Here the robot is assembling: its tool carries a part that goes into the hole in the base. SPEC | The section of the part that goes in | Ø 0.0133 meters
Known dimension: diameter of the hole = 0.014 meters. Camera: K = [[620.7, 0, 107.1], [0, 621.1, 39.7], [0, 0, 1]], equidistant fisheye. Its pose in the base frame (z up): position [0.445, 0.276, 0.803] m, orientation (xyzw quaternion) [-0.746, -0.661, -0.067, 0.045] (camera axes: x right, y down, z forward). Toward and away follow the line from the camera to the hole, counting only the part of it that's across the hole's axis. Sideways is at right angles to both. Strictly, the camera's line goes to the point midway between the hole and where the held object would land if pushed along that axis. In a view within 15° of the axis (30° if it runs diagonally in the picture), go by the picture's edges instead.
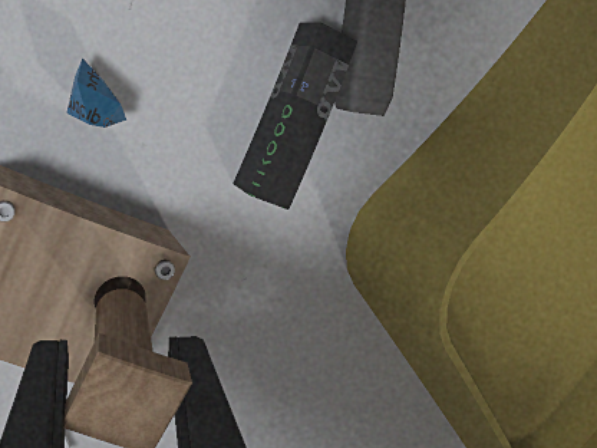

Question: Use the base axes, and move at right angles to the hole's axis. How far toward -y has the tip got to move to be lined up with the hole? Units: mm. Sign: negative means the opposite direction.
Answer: -0.5
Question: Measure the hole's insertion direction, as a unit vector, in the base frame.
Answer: [0.00, 0.00, -1.00]
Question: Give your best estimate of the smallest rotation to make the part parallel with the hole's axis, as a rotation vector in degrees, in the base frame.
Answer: [-9, 4, 0]
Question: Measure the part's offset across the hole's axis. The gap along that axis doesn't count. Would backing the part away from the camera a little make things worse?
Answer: Yes
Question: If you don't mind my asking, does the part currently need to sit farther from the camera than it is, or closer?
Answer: closer
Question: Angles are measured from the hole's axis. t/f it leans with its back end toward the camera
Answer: true
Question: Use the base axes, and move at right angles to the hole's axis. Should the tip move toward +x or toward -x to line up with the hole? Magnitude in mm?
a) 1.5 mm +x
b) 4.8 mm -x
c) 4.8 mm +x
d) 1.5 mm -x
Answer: d
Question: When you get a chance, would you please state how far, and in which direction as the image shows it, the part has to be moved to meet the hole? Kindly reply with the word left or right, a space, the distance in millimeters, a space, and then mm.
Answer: right 0.9 mm
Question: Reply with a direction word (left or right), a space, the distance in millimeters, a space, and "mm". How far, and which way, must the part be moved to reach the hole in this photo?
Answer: right 0.9 mm
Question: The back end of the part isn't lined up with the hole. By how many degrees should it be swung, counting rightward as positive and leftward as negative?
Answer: +8°
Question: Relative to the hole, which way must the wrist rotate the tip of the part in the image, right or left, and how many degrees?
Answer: Left, 8 degrees
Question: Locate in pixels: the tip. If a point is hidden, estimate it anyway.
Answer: (121, 311)
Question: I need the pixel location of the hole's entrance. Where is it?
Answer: (120, 299)
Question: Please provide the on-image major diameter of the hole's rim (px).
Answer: 52 px
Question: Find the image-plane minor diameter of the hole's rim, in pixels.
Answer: 45 px
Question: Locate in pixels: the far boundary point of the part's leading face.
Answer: (129, 329)
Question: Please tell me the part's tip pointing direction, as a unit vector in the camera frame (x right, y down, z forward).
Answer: [0.00, 0.02, 1.00]
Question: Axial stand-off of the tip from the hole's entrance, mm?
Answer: 3.8 mm
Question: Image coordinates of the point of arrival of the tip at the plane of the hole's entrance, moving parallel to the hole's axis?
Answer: (118, 305)
